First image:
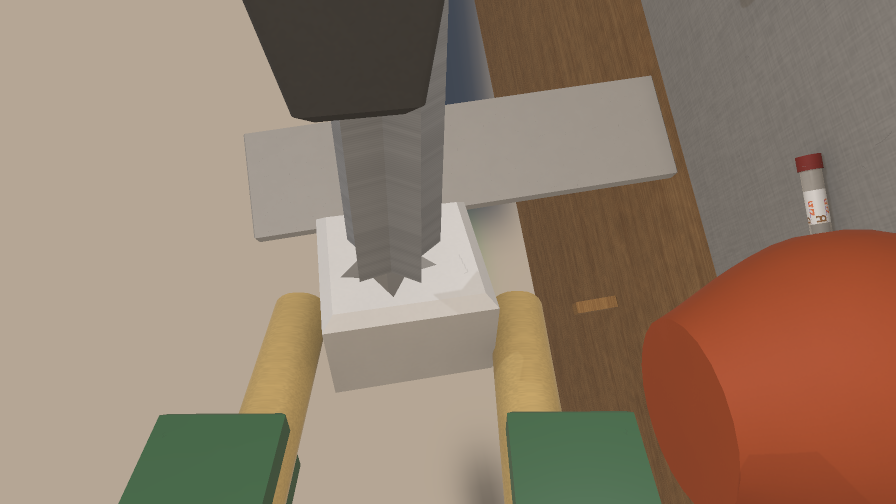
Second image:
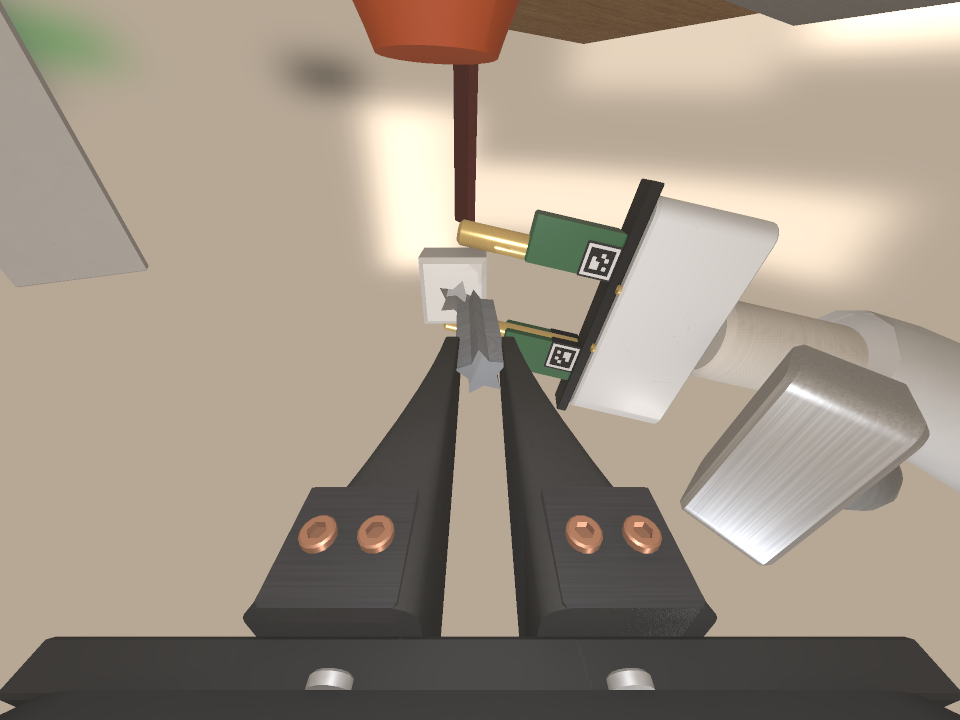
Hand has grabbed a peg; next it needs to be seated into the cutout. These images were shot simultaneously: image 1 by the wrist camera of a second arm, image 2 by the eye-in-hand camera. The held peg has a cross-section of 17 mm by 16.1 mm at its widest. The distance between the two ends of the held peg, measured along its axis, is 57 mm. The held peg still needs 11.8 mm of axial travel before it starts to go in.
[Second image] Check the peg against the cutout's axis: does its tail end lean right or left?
Right
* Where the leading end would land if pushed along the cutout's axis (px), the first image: (396, 294)
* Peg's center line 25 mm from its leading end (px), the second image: (478, 330)
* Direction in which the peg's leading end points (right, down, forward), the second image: [-0.05, -0.51, 0.86]

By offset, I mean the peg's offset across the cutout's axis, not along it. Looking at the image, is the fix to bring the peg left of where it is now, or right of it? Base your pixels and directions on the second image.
The fix is to bring it left.

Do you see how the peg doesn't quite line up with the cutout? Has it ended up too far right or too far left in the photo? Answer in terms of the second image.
It's ended up too far right.
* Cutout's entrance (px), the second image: (456, 299)
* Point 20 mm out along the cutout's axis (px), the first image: (380, 182)
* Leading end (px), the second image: (475, 307)

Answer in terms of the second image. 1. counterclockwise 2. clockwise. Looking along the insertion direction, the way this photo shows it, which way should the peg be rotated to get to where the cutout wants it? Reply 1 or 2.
2

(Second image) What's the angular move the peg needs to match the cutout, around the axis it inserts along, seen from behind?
25 degrees clockwise
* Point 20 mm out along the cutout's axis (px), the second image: (454, 315)
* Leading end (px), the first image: (393, 251)
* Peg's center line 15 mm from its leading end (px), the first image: (389, 187)
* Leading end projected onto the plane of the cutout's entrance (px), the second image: (476, 298)

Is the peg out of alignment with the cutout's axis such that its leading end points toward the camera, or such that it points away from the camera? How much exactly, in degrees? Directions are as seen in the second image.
1° away
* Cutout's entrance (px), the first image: (387, 259)

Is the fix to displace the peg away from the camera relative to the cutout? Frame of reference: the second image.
Yes

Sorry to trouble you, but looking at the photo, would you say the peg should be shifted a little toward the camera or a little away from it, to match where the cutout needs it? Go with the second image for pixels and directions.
away
